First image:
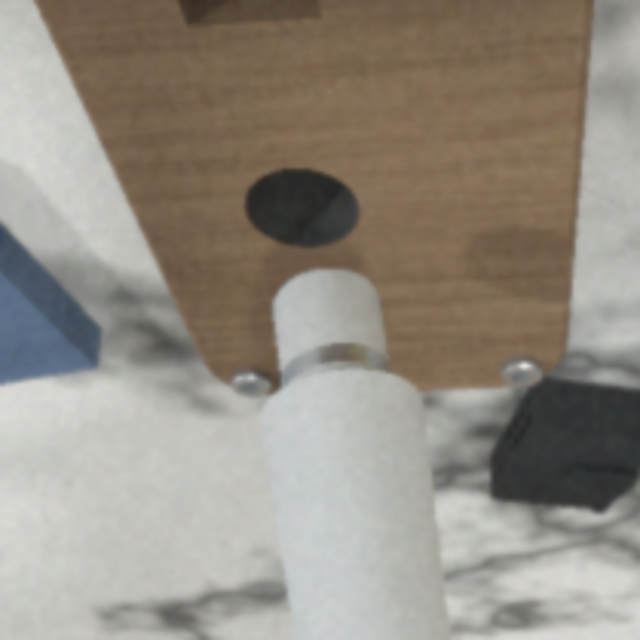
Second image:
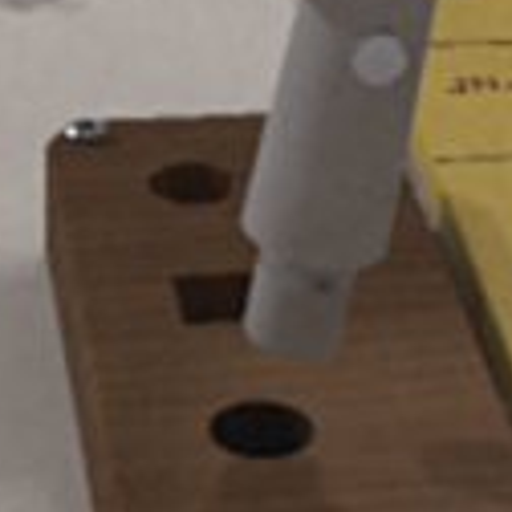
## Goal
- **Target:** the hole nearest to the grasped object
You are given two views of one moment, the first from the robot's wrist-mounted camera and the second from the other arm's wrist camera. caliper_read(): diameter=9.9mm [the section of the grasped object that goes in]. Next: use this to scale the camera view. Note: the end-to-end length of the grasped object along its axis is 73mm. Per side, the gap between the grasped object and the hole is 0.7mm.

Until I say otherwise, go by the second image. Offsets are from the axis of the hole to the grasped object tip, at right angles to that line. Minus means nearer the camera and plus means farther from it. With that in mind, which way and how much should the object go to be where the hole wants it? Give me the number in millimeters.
-1.1 mm
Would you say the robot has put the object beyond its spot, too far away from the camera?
Yes
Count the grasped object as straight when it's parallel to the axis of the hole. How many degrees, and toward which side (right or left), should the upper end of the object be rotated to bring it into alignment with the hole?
8° to the left
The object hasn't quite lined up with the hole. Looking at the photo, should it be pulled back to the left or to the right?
It should be pulled back to the left.
